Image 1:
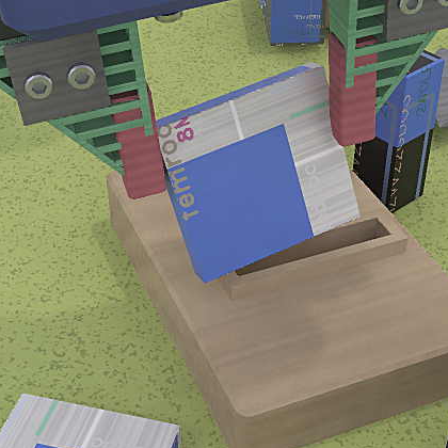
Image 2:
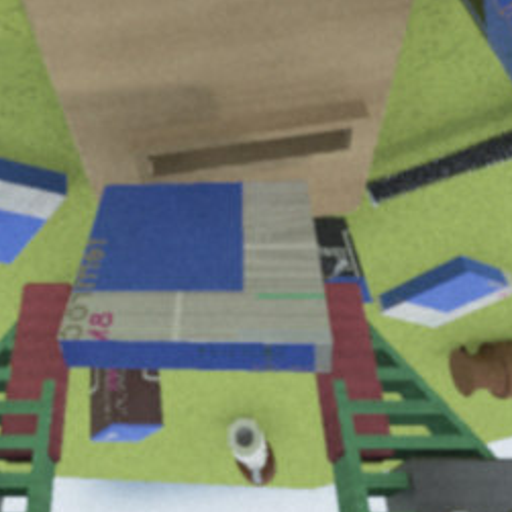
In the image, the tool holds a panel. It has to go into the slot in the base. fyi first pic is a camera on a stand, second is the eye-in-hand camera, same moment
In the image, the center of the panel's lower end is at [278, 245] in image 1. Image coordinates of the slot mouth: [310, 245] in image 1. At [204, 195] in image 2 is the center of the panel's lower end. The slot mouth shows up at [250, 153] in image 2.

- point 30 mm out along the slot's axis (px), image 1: [317, 141]
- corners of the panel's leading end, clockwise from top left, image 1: [195, 274], [347, 210], [360, 217], [204, 283]
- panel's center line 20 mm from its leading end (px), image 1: [256, 167]
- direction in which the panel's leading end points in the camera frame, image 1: [0.27, 0.87, 0.40]
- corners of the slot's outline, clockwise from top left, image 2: [148, 156], [353, 128], [348, 150], [153, 177]
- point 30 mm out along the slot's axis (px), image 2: [282, 295]
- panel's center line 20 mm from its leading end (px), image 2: [199, 268]
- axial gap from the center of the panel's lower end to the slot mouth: 6 mm
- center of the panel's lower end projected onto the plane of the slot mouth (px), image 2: [200, 170]
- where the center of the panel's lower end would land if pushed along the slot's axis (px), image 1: [277, 265]

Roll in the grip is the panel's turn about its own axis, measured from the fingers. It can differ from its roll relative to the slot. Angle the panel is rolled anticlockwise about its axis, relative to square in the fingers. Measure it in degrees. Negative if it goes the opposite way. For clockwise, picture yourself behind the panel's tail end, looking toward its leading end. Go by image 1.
6

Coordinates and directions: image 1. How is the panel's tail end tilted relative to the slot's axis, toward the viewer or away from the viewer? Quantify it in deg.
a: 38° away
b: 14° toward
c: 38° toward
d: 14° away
d

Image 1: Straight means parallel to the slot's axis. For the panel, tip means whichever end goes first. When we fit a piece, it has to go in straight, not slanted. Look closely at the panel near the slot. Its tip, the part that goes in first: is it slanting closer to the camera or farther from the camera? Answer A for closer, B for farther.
A

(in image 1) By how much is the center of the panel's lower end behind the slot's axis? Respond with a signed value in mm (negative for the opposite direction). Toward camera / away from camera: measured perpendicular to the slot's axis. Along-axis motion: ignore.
-8

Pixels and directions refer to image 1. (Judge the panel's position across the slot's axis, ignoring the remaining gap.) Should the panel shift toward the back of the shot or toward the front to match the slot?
Toward the back

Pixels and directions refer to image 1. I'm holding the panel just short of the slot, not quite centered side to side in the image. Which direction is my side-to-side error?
Leftward.

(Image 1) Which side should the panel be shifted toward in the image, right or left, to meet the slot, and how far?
Right, 8 mm

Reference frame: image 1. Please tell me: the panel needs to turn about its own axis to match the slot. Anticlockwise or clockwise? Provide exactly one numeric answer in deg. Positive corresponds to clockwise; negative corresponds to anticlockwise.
0

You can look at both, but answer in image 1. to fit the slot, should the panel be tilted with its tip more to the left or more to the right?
left

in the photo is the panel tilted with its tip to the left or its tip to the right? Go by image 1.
right

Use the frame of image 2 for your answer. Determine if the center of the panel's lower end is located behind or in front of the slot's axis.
behind
